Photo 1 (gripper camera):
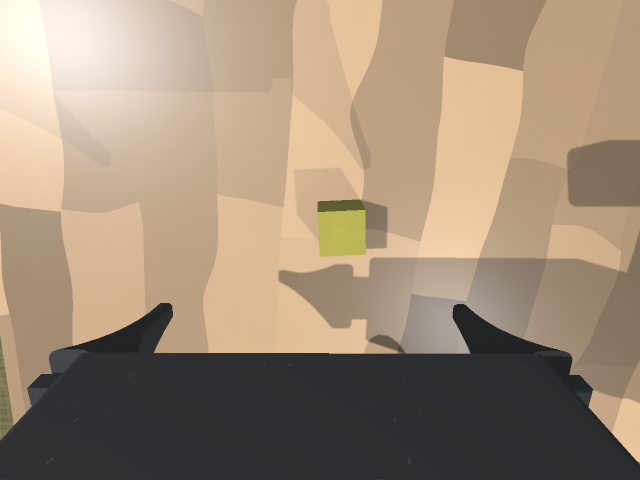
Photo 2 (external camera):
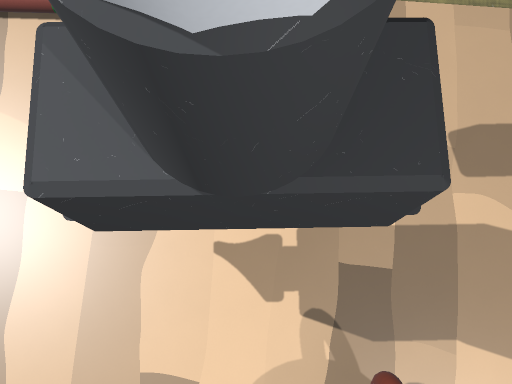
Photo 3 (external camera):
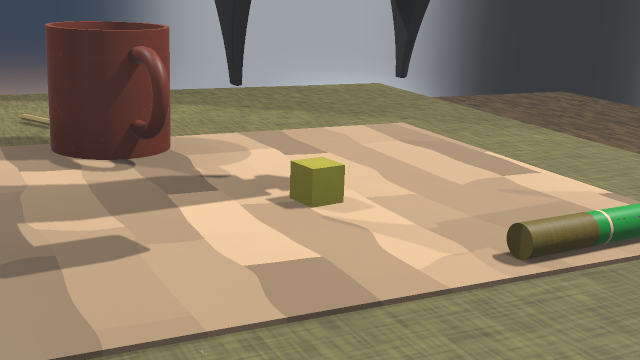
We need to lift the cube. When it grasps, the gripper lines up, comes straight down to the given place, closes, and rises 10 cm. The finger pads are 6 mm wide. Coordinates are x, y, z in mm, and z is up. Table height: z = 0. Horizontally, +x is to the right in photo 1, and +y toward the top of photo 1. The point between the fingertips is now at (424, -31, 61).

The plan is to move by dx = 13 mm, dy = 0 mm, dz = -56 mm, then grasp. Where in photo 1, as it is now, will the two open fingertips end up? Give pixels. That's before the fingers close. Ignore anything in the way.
(236, 255) and (443, 256)

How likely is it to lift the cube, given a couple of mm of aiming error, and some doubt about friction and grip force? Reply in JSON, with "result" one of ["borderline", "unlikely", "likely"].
{"result": "unlikely"}
